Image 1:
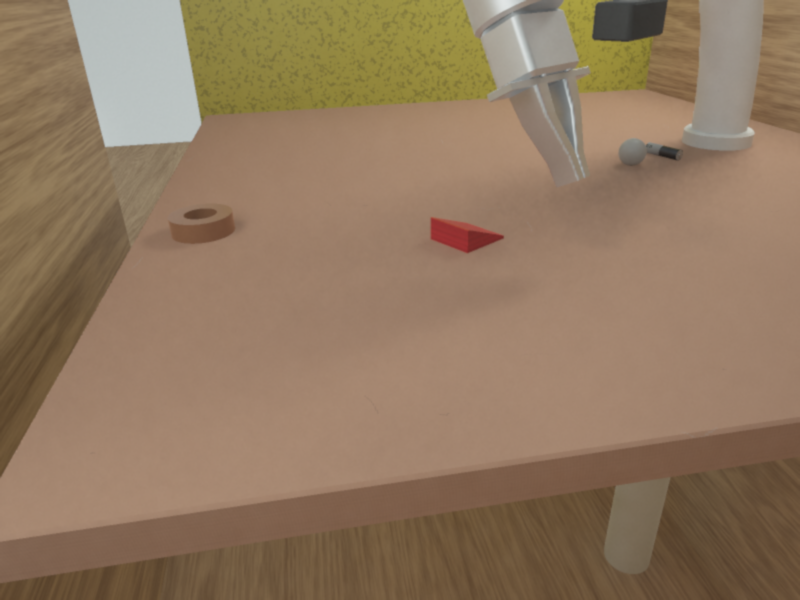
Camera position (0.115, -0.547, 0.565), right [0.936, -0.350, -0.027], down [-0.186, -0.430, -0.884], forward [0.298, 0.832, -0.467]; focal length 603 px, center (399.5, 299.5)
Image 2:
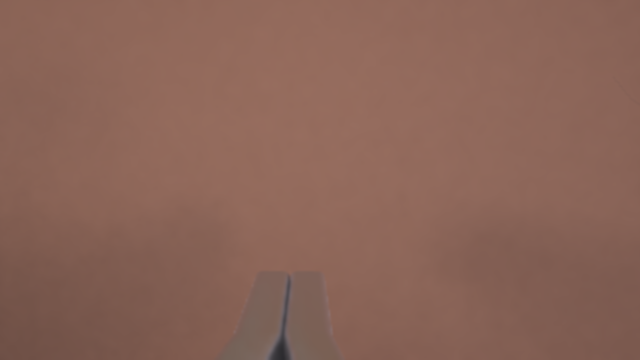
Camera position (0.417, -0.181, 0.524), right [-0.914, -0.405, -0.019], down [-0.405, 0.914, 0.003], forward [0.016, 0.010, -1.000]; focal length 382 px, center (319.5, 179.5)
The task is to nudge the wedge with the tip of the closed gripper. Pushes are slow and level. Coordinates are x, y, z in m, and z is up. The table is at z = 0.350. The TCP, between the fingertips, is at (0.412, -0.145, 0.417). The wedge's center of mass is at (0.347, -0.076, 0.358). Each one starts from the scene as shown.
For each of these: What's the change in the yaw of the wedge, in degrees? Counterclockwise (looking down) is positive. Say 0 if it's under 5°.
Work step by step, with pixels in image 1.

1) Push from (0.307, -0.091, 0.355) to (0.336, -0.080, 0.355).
Center of mass: (462, 233)
Path: (429, 247) to (454, 238)
The line of the push goes through the center of mass.
That leaves almost no lever to turn it.
Answer: 0

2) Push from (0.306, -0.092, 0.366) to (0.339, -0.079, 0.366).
Center of mass: (462, 233)
Path: (428, 237) to (456, 226)
The line of the push goes through the center of mass.
That leaves almost no lever to turn it.
Answer: 0

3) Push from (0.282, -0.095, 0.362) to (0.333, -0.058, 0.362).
Center of mass: (462, 233)
Path: (404, 247) to (440, 224)
Looking along the push, its line passes 0.023 m left of the center of mass.
Pushing on the left turns it clockwise.
Answer: -36

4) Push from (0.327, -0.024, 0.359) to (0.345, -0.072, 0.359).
Center of mass: (462, 233)
Path: (421, 217) to (459, 230)
The line of the push goes through the center of mass.
That leaves almost no lever to turn it.
Answer: 0

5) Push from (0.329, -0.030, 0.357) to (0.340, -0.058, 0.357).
Center of mass: (462, 233)
Path: (425, 219) to (447, 227)
The line of the push goes through the center of mass.
That leaves almost no lever to turn it.
Answer: 0
